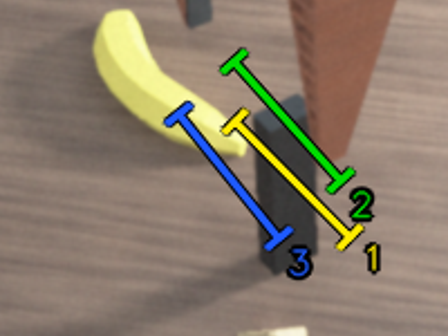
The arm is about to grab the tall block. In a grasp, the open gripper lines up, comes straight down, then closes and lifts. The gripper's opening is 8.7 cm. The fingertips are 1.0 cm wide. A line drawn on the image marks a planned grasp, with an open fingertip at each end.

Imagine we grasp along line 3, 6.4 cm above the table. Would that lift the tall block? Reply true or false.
false
